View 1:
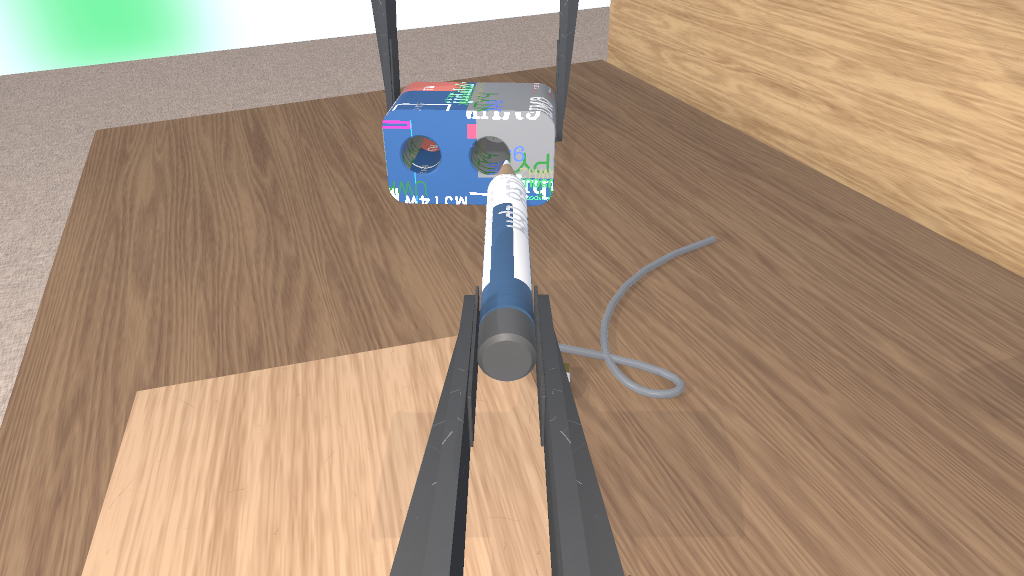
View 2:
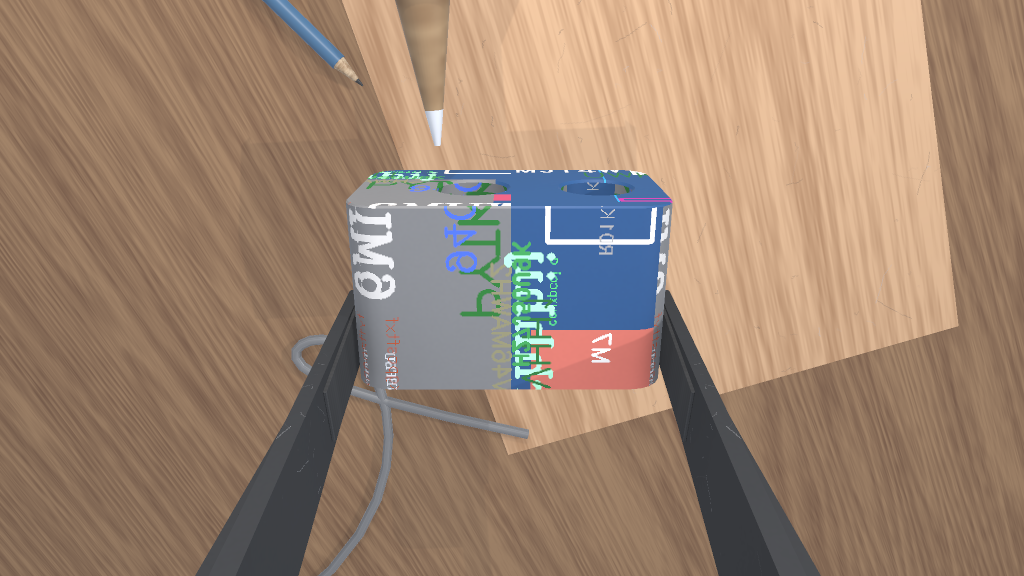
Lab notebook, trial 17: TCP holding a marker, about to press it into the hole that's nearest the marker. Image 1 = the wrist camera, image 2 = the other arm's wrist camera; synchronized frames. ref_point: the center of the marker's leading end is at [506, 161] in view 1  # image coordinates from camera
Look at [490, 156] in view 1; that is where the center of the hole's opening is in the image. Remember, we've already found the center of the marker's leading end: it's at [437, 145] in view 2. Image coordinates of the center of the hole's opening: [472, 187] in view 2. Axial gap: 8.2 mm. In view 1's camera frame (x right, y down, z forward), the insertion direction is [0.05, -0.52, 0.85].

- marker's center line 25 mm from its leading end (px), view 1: [506, 190]
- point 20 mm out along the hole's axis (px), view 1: [484, 179]
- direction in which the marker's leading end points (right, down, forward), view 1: [-0.01, -0.51, 0.86]
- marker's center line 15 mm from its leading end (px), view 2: [429, 61]
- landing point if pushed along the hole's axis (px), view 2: [439, 188]
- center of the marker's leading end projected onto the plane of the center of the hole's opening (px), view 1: [508, 152]
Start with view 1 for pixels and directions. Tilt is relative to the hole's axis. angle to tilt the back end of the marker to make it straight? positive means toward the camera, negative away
-2°
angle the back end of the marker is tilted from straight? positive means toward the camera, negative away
+2°
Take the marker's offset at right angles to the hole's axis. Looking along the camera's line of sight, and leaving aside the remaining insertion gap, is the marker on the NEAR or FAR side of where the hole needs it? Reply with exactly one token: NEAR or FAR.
NEAR
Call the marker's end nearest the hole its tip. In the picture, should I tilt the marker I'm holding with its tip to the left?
No
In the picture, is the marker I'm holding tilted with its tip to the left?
Yes
